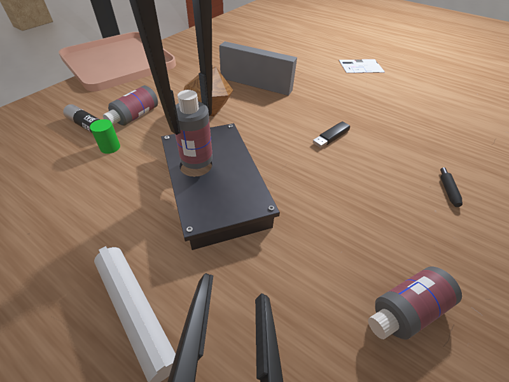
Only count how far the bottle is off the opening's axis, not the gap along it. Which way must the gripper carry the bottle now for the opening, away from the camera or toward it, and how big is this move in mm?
Away from the camera, 2.4 mm.
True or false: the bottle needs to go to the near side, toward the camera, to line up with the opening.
False
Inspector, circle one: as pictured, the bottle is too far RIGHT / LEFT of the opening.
Right
